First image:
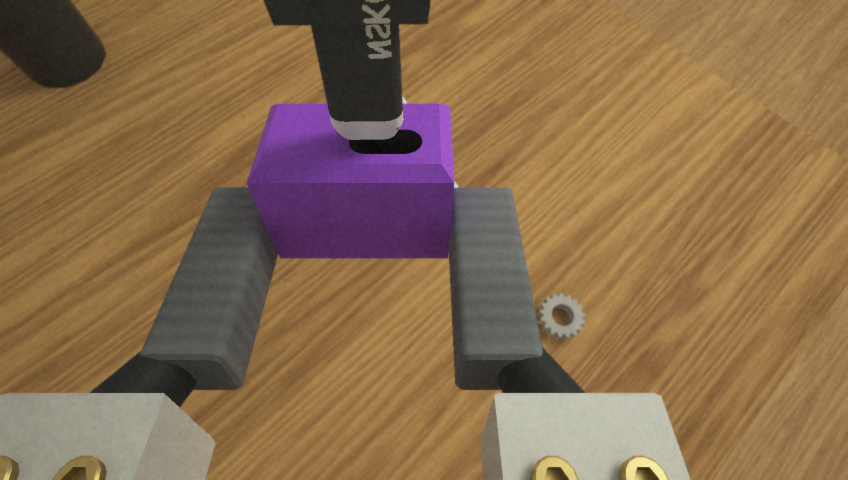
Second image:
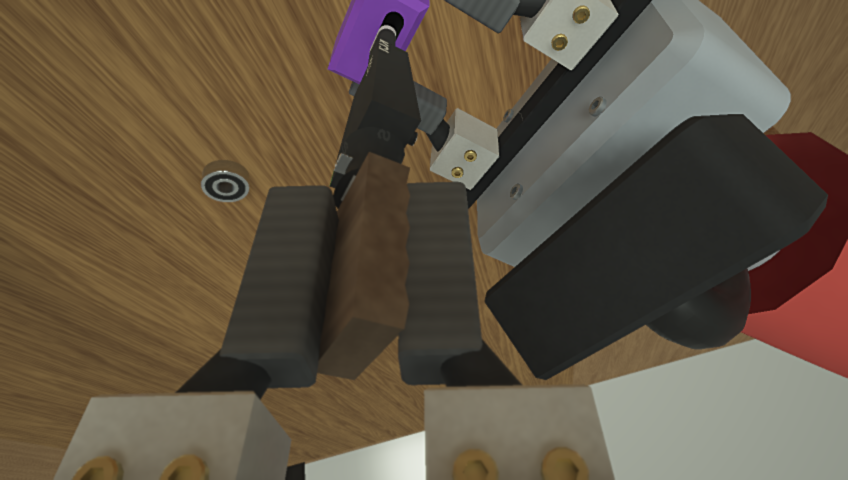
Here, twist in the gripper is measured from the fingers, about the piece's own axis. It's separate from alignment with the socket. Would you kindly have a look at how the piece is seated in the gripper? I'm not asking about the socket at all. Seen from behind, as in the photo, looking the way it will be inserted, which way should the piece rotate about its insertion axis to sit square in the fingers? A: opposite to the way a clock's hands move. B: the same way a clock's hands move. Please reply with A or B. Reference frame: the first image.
A

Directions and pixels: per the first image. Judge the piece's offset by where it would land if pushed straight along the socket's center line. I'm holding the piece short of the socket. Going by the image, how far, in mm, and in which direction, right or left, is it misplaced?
2 mm, left

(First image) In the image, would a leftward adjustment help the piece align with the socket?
No

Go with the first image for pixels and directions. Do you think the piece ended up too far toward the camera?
No

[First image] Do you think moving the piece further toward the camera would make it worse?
No

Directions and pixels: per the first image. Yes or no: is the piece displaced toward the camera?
No
